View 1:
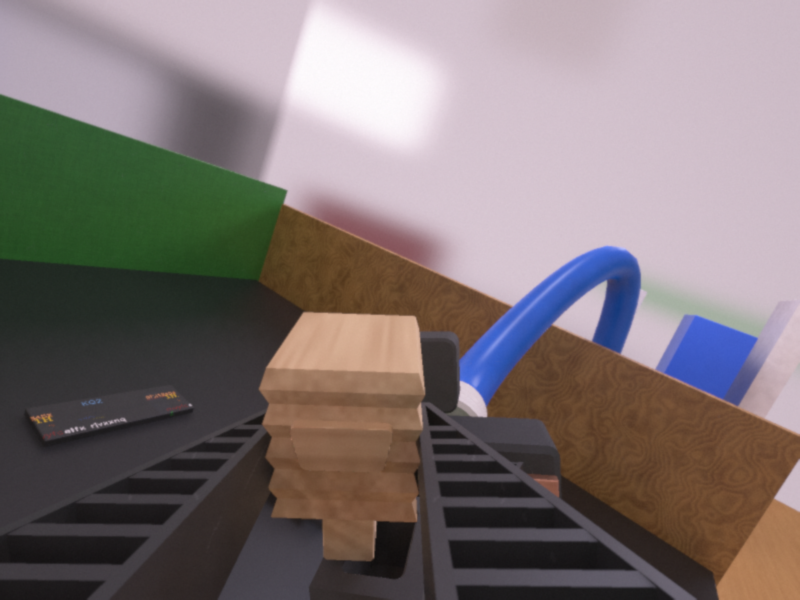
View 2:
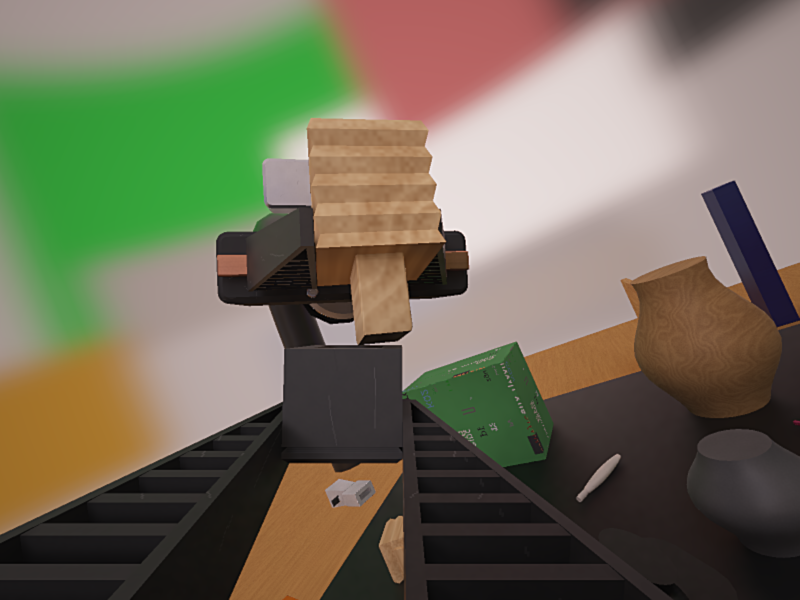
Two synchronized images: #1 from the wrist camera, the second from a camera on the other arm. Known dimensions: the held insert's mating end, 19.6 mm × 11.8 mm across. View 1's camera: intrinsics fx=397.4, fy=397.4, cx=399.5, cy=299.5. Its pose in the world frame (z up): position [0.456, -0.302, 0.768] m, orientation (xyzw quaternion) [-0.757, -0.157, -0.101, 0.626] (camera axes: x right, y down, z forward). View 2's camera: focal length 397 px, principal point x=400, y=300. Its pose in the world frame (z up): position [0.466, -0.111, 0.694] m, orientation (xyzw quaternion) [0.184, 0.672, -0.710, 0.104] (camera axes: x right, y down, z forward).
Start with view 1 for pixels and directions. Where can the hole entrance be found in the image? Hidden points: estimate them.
x=382, y=537
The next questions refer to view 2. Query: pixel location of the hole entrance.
x=352, y=346
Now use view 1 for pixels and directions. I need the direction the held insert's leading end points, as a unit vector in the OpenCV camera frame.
[-0.03, 0.95, 0.32]
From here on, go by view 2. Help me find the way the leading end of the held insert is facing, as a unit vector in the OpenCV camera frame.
[0.12, 0.97, -0.22]
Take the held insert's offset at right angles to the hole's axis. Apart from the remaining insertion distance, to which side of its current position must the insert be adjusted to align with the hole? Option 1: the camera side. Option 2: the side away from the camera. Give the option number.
2
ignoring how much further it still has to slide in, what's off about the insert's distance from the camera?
it's too close
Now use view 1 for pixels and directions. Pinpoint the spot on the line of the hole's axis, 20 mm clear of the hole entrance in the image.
x=377, y=465
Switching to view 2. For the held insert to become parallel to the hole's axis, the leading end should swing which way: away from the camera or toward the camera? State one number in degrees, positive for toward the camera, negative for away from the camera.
-8
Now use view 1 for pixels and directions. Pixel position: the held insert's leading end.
x=353, y=526
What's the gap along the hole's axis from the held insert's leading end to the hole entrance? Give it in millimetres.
2 mm
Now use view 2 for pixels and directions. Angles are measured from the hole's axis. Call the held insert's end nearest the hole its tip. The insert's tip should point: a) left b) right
a
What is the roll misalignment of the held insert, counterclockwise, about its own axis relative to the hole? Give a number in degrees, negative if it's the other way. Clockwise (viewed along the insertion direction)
11
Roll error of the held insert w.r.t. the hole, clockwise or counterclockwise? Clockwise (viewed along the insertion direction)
counterclockwise
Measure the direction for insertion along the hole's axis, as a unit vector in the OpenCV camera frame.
[0.00, 1.00, -0.09]
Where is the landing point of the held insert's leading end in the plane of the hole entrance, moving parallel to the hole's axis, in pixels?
x=382, y=346
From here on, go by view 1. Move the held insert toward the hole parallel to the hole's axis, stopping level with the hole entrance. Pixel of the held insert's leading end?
x=354, y=533
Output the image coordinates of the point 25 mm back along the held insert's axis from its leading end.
x=352, y=446
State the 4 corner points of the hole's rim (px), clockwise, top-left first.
x=367, y=504, x=417, y=509, x=401, y=578, x=340, y=570
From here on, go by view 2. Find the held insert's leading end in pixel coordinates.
x=382, y=338
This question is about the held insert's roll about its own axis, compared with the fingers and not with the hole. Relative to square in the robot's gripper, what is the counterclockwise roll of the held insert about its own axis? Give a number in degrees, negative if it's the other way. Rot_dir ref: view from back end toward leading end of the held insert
0
